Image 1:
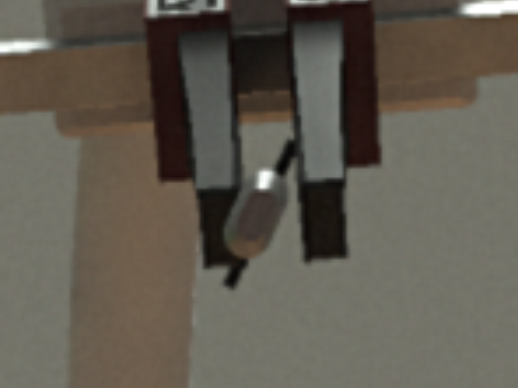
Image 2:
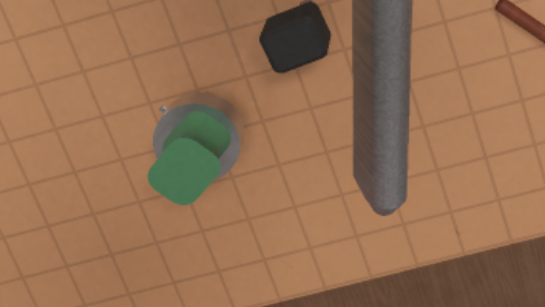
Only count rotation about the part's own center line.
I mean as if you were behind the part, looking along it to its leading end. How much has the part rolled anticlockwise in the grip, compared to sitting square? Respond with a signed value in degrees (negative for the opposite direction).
28

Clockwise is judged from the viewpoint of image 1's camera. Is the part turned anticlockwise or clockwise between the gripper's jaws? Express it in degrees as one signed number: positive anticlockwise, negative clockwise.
-28
